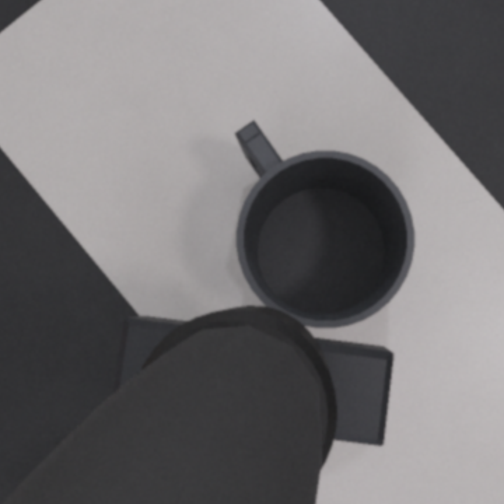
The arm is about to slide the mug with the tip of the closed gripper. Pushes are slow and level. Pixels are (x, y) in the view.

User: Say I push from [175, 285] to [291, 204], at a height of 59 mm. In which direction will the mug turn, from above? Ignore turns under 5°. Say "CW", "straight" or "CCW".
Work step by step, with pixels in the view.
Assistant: In the view, it goes mostly right.
The center of mass is at [316, 237].
The push's line passes above the center of mass.
Pushing right, above the center of mass, turns it clockwise.
Answer: CW
